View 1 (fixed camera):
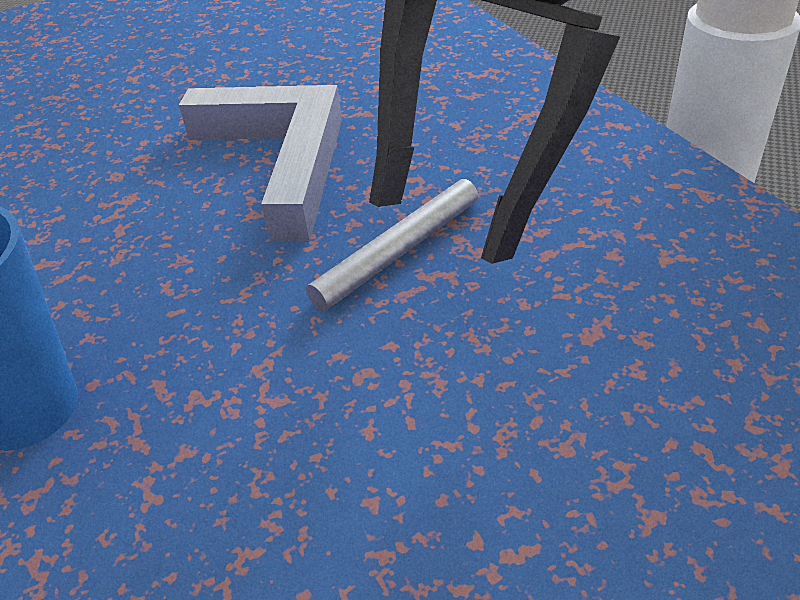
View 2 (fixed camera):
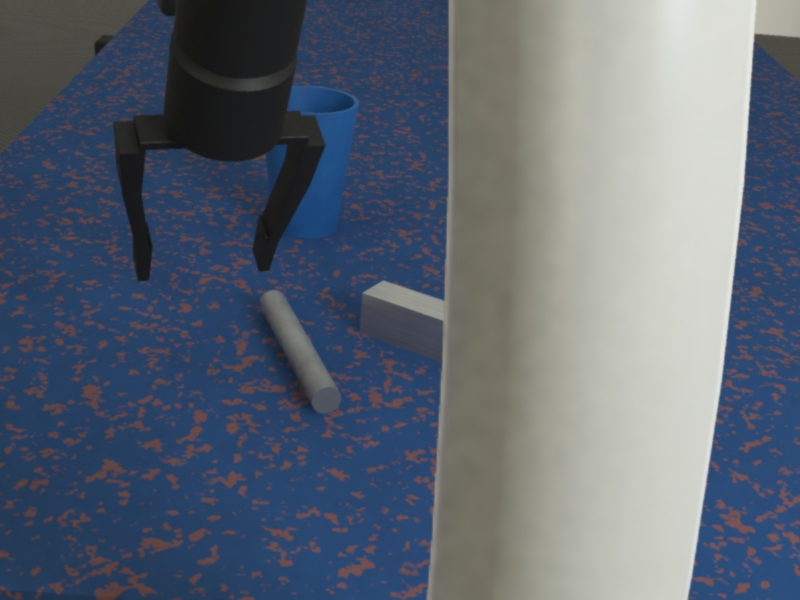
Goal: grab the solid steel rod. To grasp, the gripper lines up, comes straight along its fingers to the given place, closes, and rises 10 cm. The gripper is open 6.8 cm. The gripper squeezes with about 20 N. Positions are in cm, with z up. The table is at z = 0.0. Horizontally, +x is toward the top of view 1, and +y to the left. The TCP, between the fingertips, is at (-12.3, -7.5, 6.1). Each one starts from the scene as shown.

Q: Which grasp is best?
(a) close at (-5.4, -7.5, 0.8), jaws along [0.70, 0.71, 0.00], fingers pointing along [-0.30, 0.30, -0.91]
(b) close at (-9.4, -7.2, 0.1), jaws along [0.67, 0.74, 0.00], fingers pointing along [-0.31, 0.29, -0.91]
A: (a)
